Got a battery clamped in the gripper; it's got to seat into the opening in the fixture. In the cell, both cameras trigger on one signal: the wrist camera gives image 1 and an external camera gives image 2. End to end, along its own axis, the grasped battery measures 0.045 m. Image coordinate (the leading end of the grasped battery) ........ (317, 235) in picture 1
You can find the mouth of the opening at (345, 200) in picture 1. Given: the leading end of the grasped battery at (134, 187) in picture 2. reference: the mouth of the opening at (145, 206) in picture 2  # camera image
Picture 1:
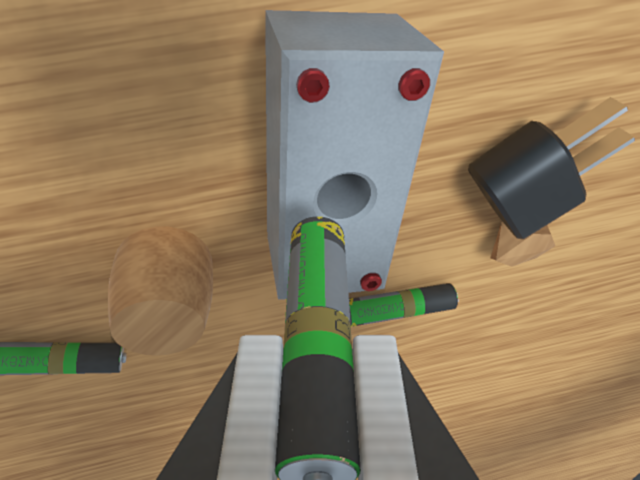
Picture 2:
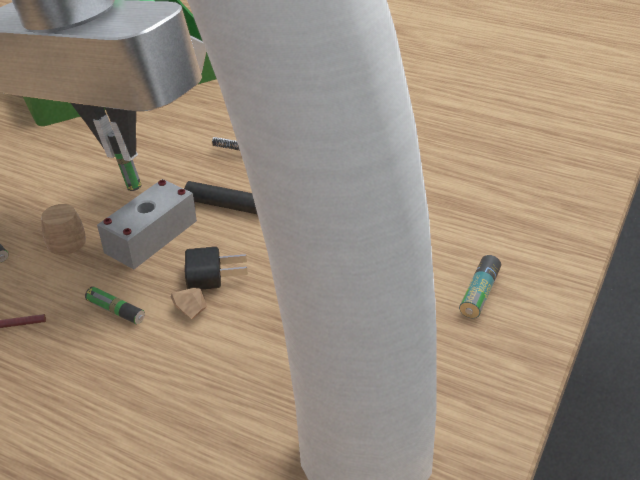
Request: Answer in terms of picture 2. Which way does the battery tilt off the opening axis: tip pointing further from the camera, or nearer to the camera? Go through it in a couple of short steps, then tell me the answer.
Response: Tip at (134, 187)
20 mm back along its center line: (125, 163)
If it were straight, that would be at (130, 164)
The difference has a component of 2.4 px further from the camera
At about 0.82 px/mm, that's 2.4 / 0.82 = 2.9 mm
Its rear end leans asin(2.9 / 20) = 8° that way, so its tip points nearer to the camera
So: nearer
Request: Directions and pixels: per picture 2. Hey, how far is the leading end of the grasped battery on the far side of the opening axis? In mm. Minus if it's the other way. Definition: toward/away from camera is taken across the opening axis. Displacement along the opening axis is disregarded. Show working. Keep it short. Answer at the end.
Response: Picture 2: tip at (134, 187), opening at (145, 206)
Picture 1: tip at (317, 235), opening at (345, 200)
Let g be the gap along the axis, d the offset away from picture 2's camera, and s the offset to the right in picture 2
s ≈ -4.6 mm
In picture 2 it looks 14.8 mm out along the axis: 0.8 g + 0.61 d = 14.8
In picture 1 it looks 4.3 mm out along the axis: 0.64 g - 0.68 d - 0.36 s = 4.3
Solving: g = 12.5 mm, d = 7.9 mm
So: 7.9
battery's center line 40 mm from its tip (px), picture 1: (317, 442)
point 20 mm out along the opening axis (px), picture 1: (370, 261)
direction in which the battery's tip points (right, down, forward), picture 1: [0.00, -0.66, 0.75]
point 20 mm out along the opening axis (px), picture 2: (141, 184)
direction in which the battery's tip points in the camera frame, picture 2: [0.19, 0.81, 0.56]
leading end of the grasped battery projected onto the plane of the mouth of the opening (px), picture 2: (137, 201)
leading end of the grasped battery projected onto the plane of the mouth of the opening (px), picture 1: (306, 198)
